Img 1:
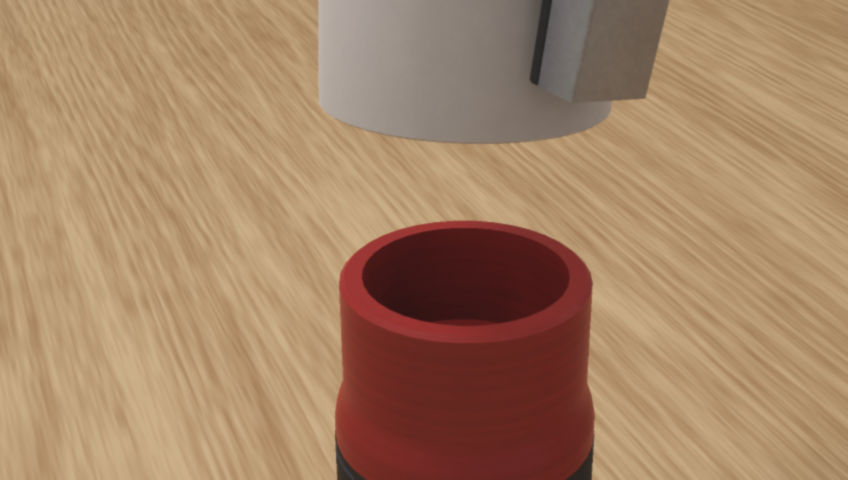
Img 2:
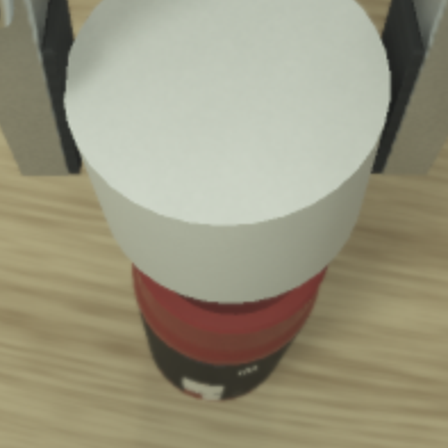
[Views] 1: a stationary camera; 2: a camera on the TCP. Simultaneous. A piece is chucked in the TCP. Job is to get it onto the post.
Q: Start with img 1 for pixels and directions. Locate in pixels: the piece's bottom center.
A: [464, 102]

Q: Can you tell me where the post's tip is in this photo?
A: [465, 273]

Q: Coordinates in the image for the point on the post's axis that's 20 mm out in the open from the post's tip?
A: [466, 156]

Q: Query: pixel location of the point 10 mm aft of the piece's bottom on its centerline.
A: [466, 36]

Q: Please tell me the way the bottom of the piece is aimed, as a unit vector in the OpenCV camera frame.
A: [-0.02, 0.93, 0.36]

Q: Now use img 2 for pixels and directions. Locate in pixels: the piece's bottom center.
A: [231, 176]

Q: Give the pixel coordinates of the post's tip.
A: [232, 233]

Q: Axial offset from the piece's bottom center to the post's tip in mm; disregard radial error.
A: 28 mm

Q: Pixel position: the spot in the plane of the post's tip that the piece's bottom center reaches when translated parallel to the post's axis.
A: [224, 230]

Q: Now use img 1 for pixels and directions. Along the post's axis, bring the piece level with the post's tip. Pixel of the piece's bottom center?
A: [463, 268]

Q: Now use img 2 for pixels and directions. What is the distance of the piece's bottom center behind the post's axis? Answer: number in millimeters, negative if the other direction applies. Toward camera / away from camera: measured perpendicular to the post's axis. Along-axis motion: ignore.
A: 0

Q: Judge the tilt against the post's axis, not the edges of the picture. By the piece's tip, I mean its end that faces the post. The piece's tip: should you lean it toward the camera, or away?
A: away

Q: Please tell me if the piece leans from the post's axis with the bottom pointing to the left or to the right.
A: Right

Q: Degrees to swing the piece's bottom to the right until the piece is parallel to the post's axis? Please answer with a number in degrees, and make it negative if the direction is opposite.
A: -5

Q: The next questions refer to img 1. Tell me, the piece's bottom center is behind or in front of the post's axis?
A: Behind

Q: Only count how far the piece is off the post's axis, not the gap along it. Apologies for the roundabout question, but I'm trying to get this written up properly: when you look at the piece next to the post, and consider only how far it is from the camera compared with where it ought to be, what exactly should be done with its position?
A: Move it closer to the camera
